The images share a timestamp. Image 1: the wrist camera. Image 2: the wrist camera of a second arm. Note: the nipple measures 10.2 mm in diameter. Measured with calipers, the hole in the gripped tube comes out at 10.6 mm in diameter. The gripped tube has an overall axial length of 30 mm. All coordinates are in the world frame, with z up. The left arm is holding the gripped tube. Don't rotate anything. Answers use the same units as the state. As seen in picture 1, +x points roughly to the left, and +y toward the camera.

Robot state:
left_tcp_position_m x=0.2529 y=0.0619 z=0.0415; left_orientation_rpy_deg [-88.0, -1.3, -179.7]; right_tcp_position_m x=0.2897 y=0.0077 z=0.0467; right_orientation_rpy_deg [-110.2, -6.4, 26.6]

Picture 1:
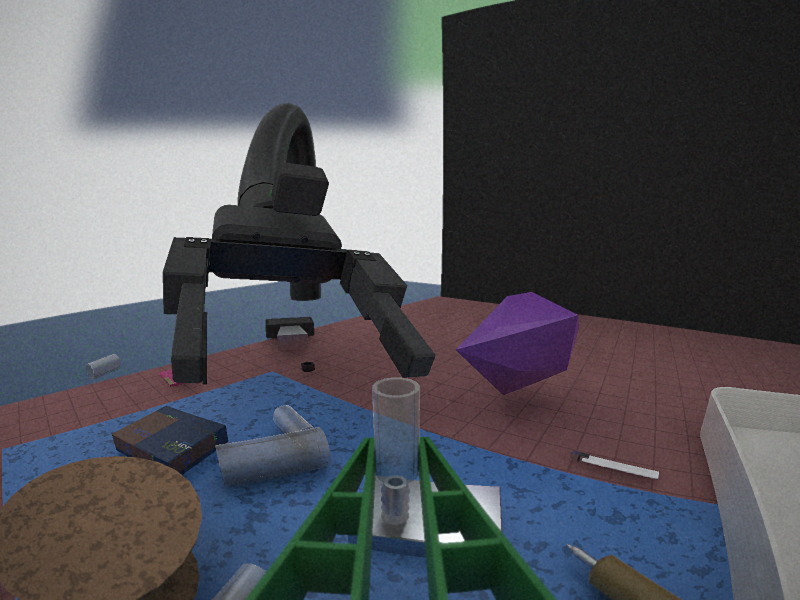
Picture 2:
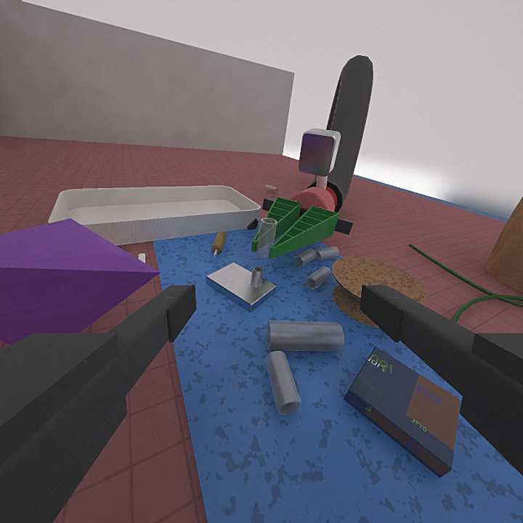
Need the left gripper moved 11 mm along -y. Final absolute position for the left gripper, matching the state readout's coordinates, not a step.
x=0.2529 y=0.0509 z=0.0415
